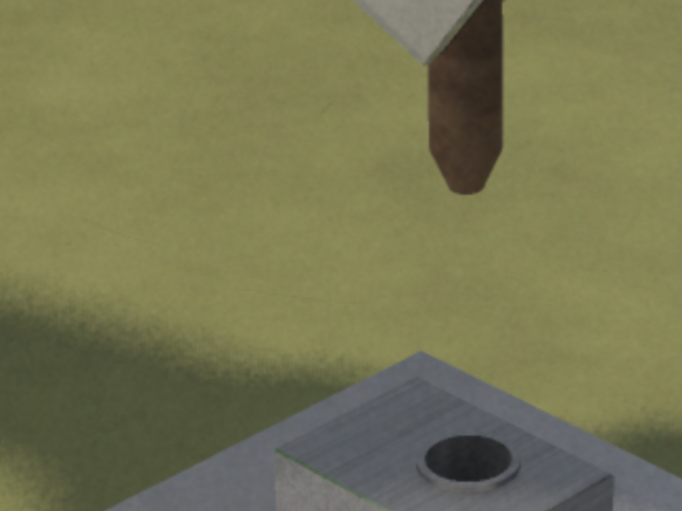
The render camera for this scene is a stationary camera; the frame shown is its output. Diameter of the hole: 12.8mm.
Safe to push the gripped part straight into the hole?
Yes. It's lined up and straight, so slide it straight in.
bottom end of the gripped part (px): [466, 187]
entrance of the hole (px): [468, 458]
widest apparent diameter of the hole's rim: 87 px
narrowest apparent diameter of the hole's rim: 46 px
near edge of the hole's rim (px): [468, 482]
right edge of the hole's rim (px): [512, 457]
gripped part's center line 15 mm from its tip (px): [465, 87]
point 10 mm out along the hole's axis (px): [467, 399]
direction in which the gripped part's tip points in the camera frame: [0.00, 0.88, 0.48]
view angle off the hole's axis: 57.7 degrees
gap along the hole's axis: 4.40 cm
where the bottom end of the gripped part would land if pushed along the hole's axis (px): [469, 458]
